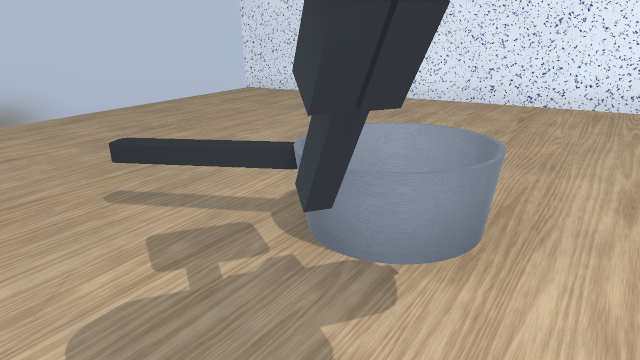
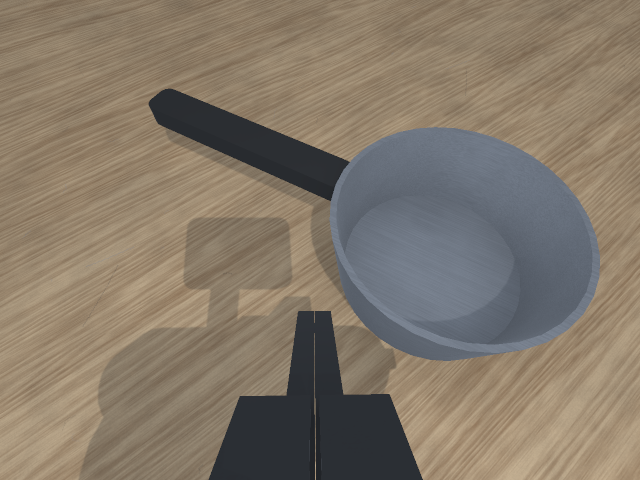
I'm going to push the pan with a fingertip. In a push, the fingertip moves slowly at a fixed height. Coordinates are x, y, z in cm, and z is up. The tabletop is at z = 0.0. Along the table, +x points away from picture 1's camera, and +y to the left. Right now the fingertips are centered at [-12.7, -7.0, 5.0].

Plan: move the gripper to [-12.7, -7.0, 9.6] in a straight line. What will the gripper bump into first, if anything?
Nothing
